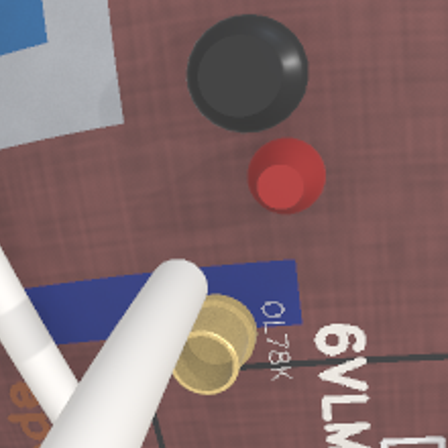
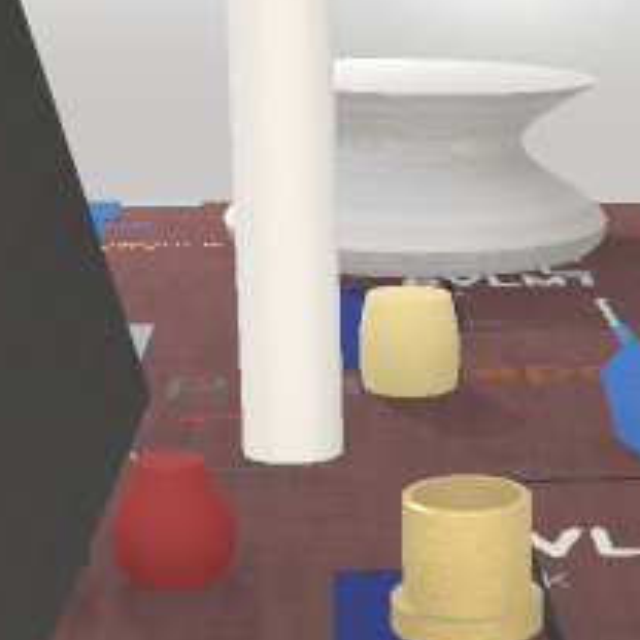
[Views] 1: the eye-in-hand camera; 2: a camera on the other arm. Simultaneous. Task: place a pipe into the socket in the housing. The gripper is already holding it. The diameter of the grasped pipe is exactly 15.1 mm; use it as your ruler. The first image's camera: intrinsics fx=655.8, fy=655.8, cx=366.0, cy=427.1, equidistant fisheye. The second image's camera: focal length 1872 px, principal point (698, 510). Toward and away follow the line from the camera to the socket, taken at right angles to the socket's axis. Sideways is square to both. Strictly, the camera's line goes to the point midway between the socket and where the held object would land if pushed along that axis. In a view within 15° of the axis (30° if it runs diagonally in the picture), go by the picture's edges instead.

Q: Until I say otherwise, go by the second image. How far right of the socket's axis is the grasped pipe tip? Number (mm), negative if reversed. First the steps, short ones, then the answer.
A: Tip at (293, 451), socket at (466, 493)
Gap along the axis ≈ 7.7 mm
Pushed straight in, it lands at (295, 498)
Its miss has a component of 171.3 px left
Scale that way ≈ 6.45 px/mm
Offset = 171.3 / 6.45 = 26.6 mm
Answer: -26.6

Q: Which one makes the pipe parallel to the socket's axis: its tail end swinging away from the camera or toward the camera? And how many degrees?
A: toward, 2°
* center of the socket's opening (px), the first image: (203, 364)
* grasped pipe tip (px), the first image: (178, 287)
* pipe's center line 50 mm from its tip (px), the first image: (123, 386)
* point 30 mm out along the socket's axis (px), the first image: (177, 422)
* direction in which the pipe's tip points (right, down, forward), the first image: [-0.04, -0.56, 0.83]
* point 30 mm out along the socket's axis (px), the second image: (465, 308)
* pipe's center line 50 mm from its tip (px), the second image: (283, 123)
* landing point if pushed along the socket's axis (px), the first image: (186, 276)
